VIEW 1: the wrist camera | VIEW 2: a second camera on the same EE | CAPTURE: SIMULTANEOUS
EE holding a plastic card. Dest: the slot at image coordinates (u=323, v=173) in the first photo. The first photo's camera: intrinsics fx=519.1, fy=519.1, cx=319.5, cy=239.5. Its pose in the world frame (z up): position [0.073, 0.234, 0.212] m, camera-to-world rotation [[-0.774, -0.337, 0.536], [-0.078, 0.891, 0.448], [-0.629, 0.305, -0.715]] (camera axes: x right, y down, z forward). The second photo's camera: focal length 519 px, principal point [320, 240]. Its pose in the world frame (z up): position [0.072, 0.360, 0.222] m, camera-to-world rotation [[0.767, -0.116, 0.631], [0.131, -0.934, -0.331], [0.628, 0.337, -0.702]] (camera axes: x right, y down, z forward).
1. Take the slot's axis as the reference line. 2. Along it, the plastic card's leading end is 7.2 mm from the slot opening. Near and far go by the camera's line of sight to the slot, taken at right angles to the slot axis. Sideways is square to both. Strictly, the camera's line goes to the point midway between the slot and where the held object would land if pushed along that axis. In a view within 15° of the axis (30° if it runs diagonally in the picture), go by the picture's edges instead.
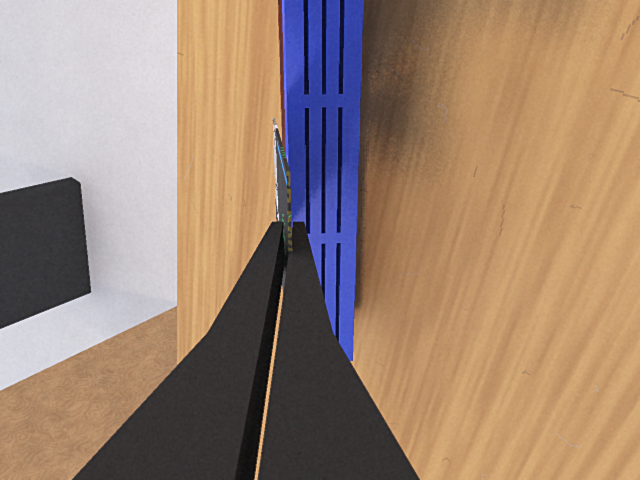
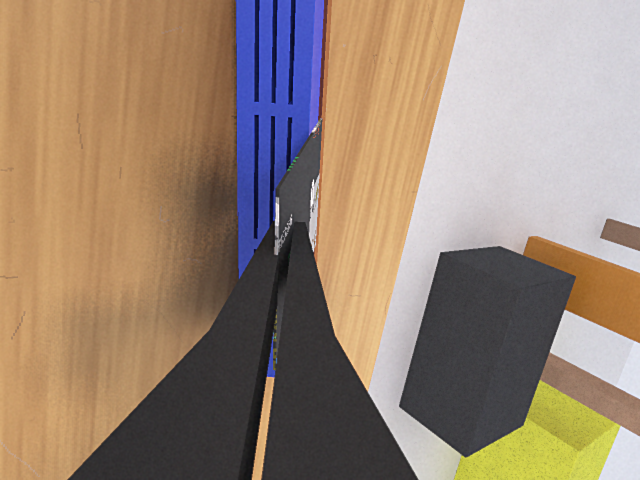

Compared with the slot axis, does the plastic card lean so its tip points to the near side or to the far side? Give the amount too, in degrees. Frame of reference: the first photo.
Far side, 1°
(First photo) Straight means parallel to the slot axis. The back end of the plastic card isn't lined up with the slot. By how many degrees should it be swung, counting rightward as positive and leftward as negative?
-2°
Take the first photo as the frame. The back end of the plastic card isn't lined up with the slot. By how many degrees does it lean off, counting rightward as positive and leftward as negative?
+2°
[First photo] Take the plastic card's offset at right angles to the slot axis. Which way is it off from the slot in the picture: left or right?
Left
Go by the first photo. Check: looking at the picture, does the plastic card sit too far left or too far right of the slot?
Too far left
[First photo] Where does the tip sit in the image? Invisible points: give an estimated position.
[276, 184]
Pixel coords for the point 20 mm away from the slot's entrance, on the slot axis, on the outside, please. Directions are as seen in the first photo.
[328, 187]
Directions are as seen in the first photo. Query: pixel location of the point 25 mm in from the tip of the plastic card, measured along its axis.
[279, 203]
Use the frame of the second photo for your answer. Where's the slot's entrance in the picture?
[271, 181]
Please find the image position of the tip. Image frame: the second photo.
[317, 184]
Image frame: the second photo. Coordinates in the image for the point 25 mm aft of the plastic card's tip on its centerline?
[309, 205]
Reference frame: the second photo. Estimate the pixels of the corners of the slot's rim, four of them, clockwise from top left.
[270, 117], [275, 118], [272, 238], [269, 238]
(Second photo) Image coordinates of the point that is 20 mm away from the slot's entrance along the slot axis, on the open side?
[263, 195]
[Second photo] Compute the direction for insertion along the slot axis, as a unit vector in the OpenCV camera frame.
[0.08, -0.39, 0.92]
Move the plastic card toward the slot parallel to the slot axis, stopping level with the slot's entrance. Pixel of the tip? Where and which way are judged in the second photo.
[319, 179]
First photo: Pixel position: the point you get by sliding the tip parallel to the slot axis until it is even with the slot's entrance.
[275, 179]
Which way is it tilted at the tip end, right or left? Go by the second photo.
right
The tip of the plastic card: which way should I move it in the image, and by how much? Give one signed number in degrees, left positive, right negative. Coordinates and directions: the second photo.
2°
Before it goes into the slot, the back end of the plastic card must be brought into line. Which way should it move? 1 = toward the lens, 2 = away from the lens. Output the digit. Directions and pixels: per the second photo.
1
